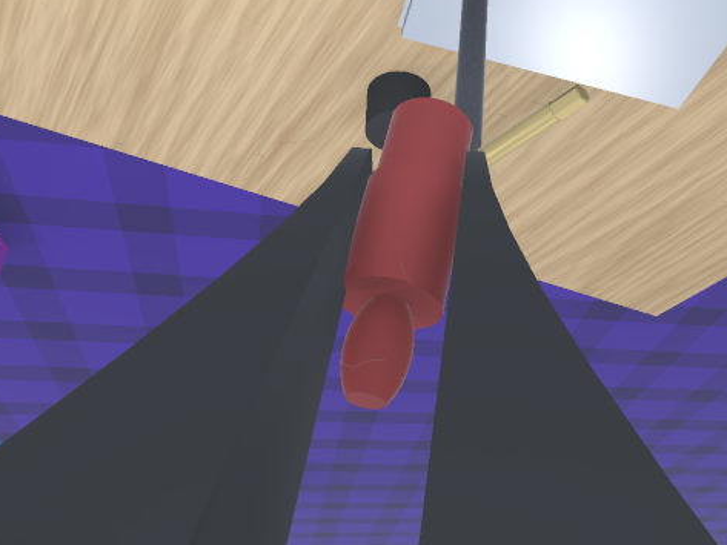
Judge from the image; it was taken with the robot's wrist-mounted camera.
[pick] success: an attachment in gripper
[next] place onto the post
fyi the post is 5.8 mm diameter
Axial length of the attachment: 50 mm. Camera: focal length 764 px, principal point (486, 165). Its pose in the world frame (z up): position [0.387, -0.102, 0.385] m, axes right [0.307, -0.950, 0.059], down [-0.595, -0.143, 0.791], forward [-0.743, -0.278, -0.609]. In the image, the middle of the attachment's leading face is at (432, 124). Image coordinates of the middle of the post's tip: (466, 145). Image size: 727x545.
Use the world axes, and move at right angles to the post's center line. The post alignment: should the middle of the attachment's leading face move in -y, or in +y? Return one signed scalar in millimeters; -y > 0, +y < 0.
8

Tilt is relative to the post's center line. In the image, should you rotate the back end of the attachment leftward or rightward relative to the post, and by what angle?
Rightward, 6.1°

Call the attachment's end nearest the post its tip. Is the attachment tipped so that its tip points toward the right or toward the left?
Its tip points toward the right.

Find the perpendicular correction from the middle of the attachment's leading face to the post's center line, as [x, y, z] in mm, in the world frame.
[-7.5, -8.3, 0.8]

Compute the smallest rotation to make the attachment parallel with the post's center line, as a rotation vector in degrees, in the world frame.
[6, 3, 0]

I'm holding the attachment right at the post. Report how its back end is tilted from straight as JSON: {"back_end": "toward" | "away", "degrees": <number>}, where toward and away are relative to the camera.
{"back_end": "away", "degrees": 1.6}

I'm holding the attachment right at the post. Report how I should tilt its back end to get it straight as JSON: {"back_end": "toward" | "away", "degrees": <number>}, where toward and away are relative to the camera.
{"back_end": "toward", "degrees": 1.6}

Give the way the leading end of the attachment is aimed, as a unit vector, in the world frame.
[0.05, -0.19, -0.98]

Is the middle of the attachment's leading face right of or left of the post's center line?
left

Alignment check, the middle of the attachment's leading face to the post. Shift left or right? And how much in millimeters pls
right, 6 mm

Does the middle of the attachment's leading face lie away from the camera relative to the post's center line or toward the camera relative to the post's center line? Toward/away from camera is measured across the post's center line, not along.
toward
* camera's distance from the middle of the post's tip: 14.5 cm
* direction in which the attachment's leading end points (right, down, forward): [0.14, -0.78, 0.61]
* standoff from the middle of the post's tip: 4 mm
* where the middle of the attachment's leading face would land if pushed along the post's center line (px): (434, 109)
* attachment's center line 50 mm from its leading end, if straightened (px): (405, 398)
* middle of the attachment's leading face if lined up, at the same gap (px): (465, 160)
